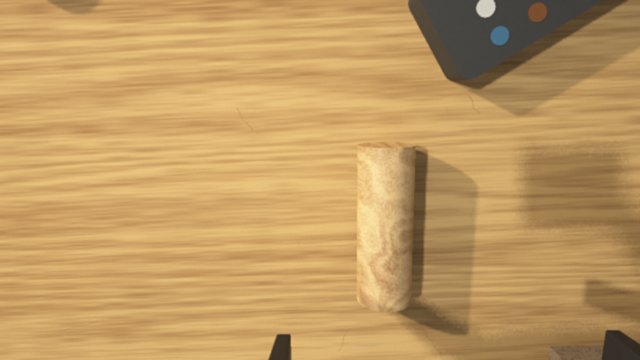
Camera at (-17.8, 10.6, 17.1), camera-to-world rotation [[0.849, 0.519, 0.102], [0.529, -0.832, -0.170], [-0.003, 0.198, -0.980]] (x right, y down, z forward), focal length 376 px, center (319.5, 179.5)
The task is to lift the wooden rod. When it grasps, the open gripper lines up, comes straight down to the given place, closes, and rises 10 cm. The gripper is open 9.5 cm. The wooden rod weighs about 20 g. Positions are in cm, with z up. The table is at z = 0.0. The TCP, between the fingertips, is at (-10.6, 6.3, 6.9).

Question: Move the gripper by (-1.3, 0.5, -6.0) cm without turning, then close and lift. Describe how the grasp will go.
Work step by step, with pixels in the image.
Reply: Open fingertips: (282, 246) and (490, 243)
Their height above the table: 0.9 cm
Way in: clear.
The fingers overlap it by 1.6 cm from their tips.
Width at the pads: 2.3 cm
Once gripped, the pads press on it head-on.
Weight: about 20 g
Center of mass: (384, 224), 1.1 cm horizontally from the middle of where it's gripped
The pads can hold that.
Answer: It's held firmly, and lifts cleanly.
